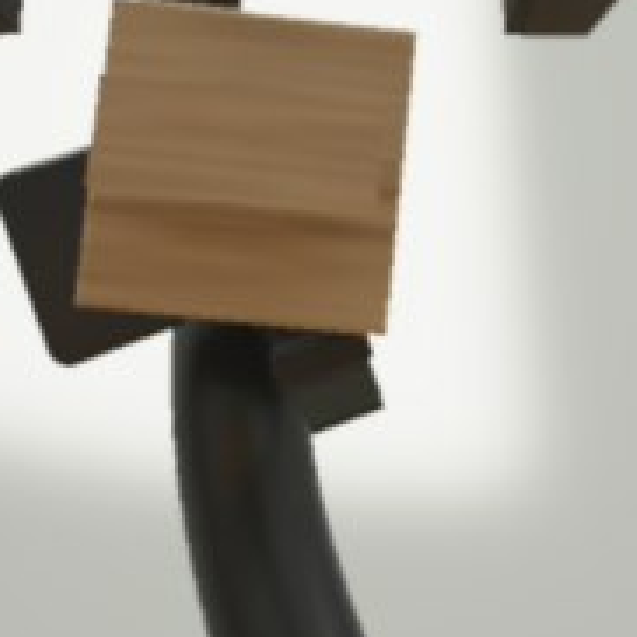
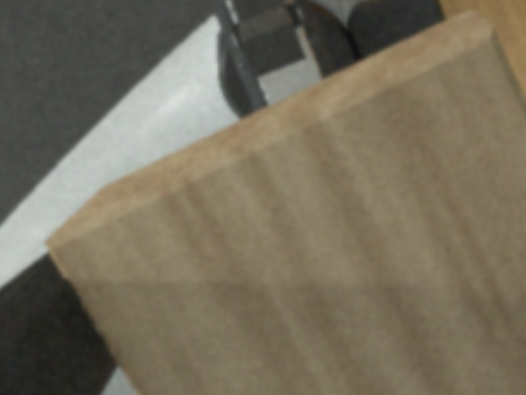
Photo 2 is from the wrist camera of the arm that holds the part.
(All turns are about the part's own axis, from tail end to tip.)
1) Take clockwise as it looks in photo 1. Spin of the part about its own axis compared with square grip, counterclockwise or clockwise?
clockwise

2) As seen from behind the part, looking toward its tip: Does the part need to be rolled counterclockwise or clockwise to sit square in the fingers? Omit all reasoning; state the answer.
clockwise
